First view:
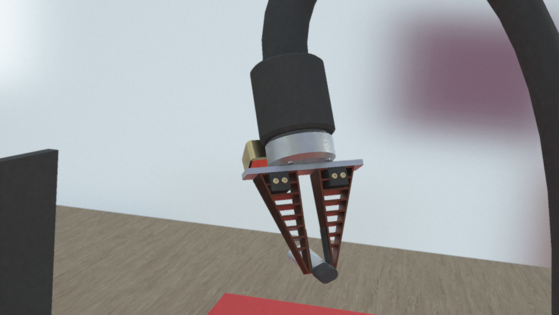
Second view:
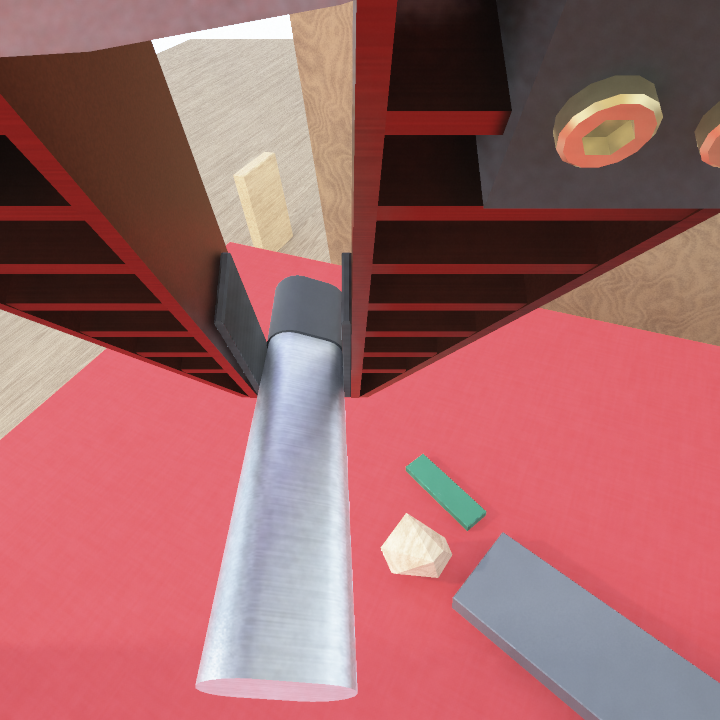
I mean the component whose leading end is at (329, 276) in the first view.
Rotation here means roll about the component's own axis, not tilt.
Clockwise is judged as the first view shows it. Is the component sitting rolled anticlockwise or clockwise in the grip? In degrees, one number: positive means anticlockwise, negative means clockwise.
+20

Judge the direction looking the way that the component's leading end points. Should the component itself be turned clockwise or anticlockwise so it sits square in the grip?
Anticlockwise

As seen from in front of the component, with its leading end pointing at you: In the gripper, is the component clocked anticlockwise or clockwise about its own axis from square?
Anticlockwise
